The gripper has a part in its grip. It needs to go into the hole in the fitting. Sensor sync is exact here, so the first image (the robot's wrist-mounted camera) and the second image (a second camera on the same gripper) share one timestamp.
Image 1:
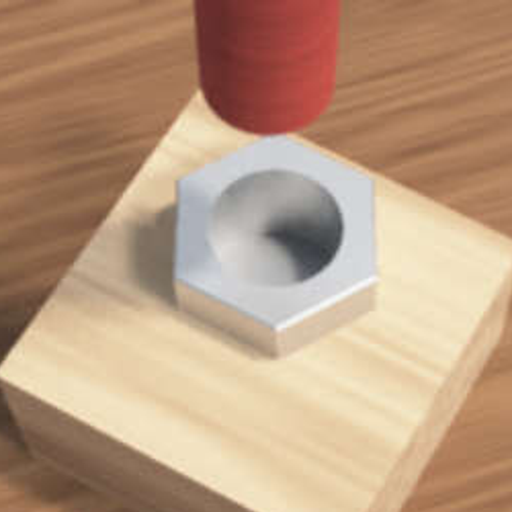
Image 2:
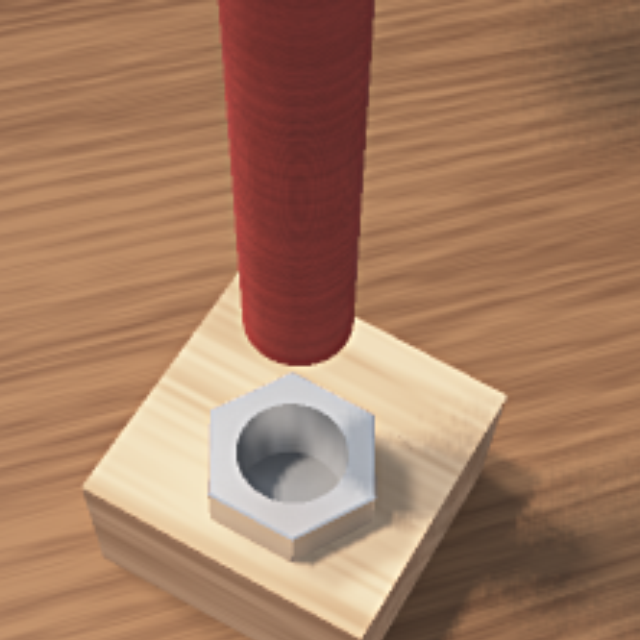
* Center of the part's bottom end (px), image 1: (267, 78)
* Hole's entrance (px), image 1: (275, 227)
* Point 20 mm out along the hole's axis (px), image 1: (272, 144)
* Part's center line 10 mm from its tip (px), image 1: (267, 23)
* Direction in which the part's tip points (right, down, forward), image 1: [-0.06, 0.33, 0.94]
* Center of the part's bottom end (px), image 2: (298, 319)
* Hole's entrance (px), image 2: (292, 452)
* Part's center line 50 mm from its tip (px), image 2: (296, 30)
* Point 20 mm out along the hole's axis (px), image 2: (294, 389)
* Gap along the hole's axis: 36 mm
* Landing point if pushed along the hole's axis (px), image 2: (293, 443)
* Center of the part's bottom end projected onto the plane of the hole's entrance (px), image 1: (274, 238)

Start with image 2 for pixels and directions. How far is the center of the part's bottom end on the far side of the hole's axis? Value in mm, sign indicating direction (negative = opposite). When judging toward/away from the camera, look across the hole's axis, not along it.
2

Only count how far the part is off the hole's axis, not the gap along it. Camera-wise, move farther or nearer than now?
Nearer

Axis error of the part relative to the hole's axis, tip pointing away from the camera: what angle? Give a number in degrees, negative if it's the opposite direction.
-0.8

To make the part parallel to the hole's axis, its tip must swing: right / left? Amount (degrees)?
Left, 1.5°

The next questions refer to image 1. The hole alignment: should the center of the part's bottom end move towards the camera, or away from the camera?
Away

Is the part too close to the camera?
Yes.
